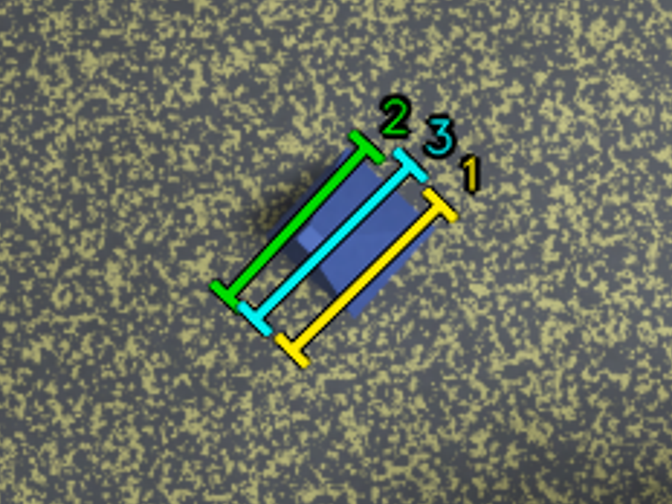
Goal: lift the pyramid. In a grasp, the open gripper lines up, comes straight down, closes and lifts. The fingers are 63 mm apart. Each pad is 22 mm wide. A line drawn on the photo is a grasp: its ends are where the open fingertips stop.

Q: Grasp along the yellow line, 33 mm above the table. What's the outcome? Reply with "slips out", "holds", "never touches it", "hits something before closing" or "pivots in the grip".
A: holds
